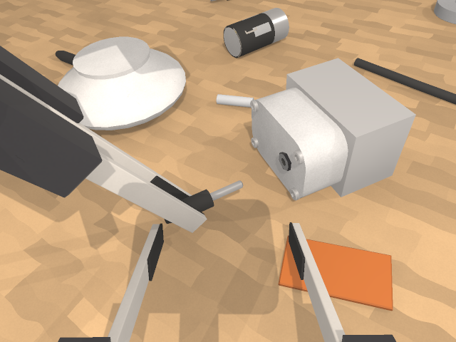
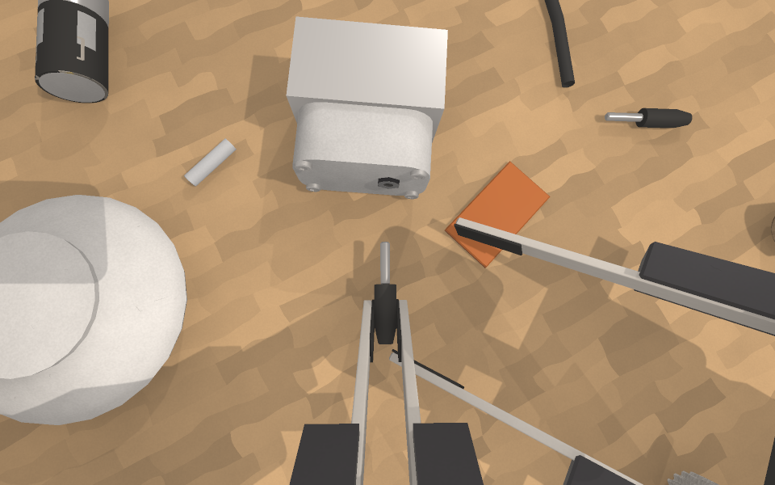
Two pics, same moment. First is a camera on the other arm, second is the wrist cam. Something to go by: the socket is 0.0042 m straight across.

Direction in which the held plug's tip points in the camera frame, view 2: [-0.01, -0.98, 0.19]
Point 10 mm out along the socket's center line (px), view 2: (386, 207)
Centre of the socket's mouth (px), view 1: (283, 161)
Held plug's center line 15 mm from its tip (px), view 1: (215, 195)

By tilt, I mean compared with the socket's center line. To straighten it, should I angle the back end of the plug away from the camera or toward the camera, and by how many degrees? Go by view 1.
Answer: Away from the camera, 3.2 degrees

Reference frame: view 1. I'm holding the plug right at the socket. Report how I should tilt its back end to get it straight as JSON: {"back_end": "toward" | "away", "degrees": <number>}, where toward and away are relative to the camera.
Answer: {"back_end": "away", "degrees": 3.2}
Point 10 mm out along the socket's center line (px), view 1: (266, 168)
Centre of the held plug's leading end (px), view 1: (241, 183)
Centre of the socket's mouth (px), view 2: (388, 185)
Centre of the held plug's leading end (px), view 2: (385, 242)

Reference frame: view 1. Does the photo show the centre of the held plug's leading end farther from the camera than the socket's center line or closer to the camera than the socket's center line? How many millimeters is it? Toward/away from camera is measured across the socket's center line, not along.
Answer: 3 mm farther

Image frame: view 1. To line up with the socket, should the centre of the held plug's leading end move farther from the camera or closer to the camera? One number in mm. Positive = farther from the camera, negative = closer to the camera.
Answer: -3
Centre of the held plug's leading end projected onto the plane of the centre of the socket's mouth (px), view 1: (283, 167)

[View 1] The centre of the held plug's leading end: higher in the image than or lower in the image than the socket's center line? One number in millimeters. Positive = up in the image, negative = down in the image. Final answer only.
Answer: -3

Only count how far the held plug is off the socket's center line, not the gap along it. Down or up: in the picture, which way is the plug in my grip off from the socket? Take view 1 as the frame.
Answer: down
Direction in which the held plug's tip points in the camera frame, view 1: [0.88, -0.38, 0.29]
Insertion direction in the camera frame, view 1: [0.91, -0.34, 0.24]
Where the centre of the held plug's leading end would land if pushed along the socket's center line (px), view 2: (388, 187)
